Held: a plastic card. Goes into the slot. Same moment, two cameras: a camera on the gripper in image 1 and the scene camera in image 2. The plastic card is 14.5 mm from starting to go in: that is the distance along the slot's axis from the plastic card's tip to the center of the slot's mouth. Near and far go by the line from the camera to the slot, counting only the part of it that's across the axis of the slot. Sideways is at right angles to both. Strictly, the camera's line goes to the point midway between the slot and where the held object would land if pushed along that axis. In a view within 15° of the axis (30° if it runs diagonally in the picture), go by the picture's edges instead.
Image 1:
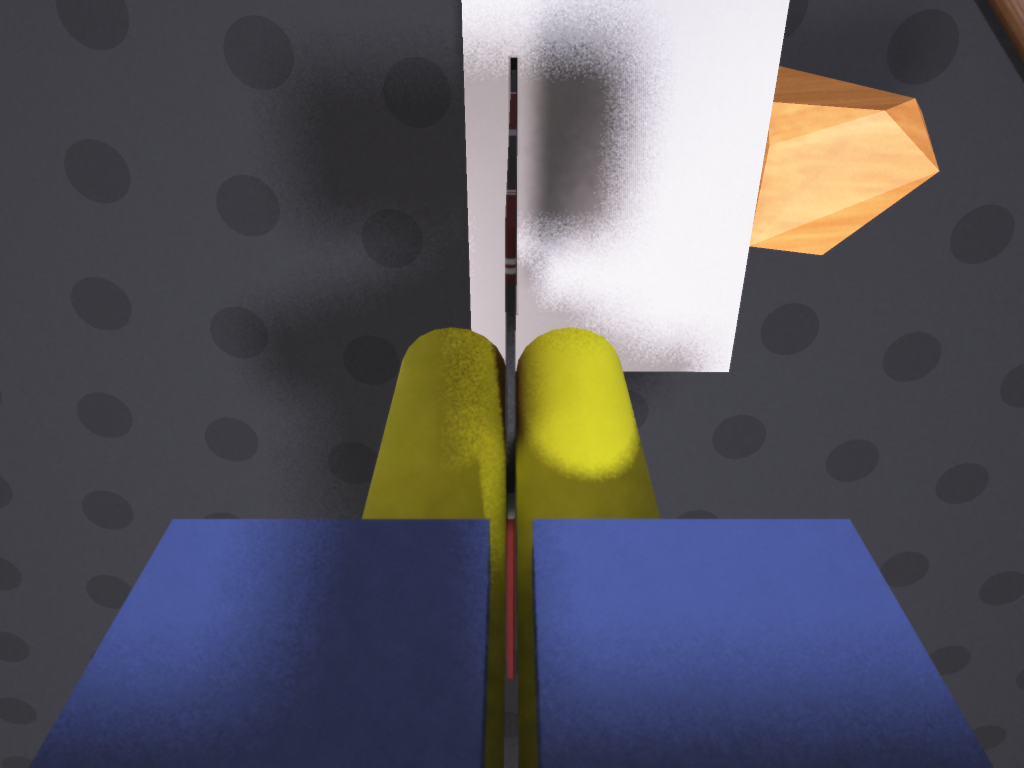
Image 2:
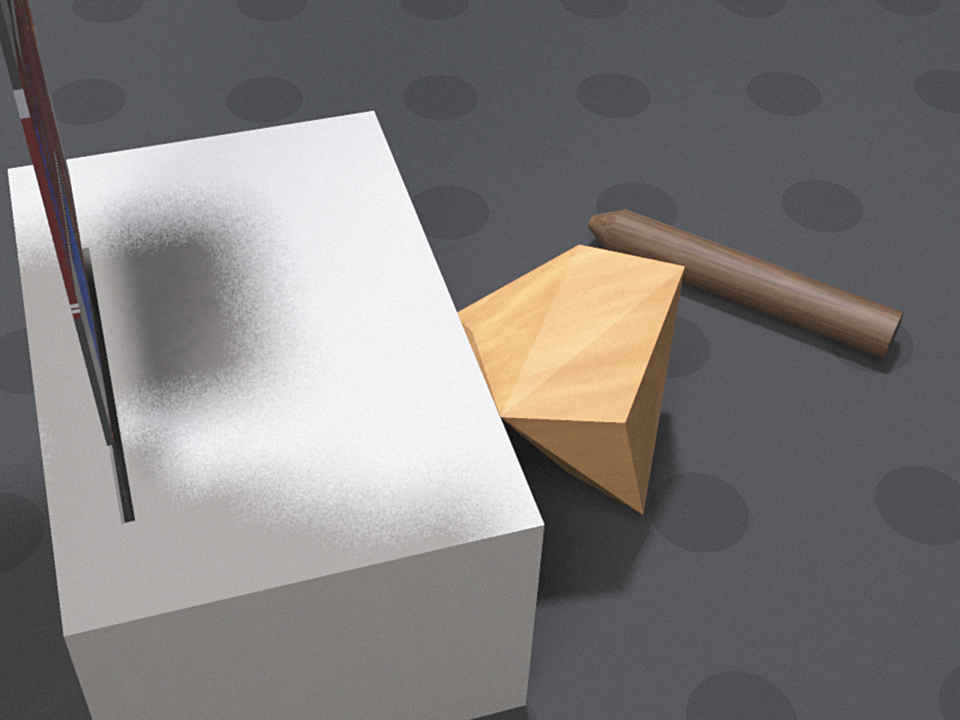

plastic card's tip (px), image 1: (513, 217)
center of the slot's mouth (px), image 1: (513, 196)
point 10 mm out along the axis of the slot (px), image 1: (513, 210)
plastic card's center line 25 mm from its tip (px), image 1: (513, 264)
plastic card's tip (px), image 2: (86, 297)
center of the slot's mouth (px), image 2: (104, 370)
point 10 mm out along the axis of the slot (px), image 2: (92, 321)
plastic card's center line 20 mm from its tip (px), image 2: (57, 182)
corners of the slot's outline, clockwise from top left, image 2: (79, 250), (89, 249), (134, 513), (123, 515)
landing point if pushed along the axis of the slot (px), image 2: (104, 370)
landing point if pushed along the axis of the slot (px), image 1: (513, 196)
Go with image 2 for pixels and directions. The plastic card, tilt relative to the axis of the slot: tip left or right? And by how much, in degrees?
0.2° right
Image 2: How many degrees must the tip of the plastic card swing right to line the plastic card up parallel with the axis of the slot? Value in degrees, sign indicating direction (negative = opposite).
-0.2
